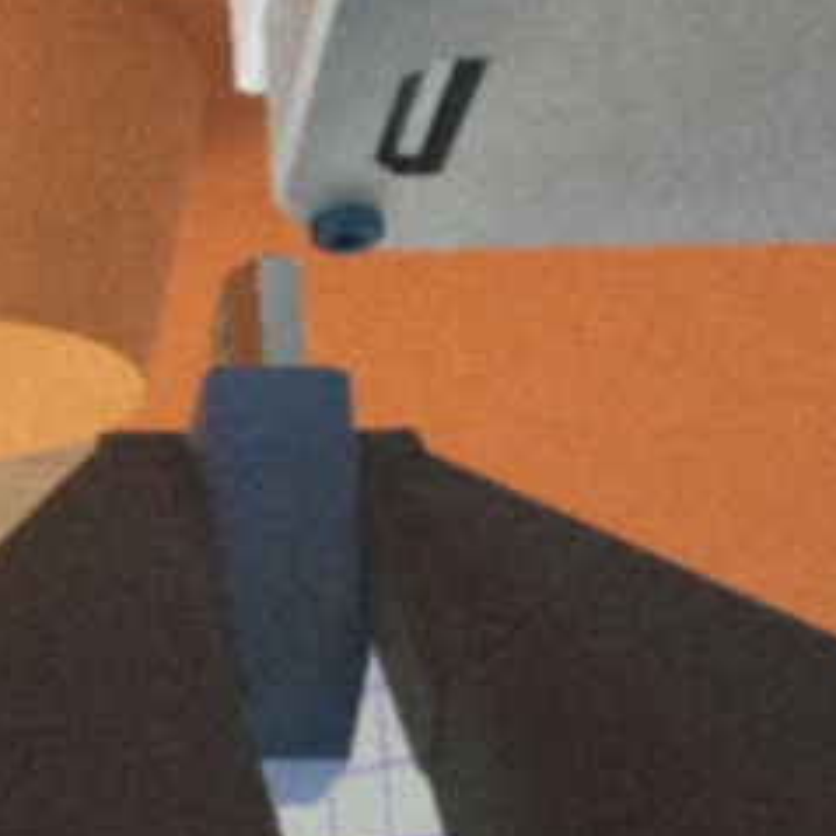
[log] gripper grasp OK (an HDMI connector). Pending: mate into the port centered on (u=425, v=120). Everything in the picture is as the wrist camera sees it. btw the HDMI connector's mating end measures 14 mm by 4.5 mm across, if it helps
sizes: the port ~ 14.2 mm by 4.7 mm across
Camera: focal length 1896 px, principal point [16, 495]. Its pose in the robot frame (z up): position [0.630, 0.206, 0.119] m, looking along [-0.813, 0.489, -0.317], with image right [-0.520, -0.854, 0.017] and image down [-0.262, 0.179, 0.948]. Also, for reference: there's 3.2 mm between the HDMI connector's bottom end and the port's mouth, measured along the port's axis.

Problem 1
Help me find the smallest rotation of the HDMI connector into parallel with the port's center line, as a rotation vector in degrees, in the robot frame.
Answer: [-1, -2, 0]
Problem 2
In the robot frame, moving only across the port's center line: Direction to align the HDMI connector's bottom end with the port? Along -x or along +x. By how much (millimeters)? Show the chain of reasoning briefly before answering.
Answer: Move right ≈ 12.1 mm, along [-0.35, -0.94, 0.00]
Move to the far side ≈ -17.2 mm, along [-0.94, 0.35, 0.00]
x: 12.1 × -0.35 + -17.2 × -0.94 = 11.9 mm
=> 11.9 mm +x
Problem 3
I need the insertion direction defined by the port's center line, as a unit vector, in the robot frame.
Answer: [0.00, 0.00, -1.00]
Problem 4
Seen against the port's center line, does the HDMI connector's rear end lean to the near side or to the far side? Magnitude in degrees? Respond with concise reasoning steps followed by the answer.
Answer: Tip at [249, 302]
30 mm back along its center line: [274, 722]
If it were straight, that would be at [275, 726]
The difference has a component of 4.1 px to the near side
At about 3.18 px/mm, that's 4.1 / 3.18 = 1.3 mm
Its rear end leans asin(1.3 / 30) = 2° that way, so its tip points to the far side
=> 2° to the near side
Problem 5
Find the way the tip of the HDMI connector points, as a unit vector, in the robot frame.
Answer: [-0.04, 0.01, -1.00]
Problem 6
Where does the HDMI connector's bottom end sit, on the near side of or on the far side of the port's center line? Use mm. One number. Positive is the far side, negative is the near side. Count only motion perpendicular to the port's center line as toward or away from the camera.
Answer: 17.2
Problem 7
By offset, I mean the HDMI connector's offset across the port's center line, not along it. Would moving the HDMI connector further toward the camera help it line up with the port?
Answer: Yes
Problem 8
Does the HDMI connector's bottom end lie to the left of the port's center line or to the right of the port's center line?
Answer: left
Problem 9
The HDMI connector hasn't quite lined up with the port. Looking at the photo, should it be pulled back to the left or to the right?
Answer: It should be pulled back to the right.
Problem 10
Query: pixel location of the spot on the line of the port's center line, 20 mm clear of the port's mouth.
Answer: [455, 429]
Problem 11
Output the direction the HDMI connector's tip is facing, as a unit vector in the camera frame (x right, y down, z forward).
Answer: [-0.01, -0.93, 0.36]
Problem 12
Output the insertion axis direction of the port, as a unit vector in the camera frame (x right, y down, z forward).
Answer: [-0.02, -0.95, 0.32]
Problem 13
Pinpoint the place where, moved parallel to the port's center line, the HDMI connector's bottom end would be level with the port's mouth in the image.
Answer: [247, 259]
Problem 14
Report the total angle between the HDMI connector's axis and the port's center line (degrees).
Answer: 2
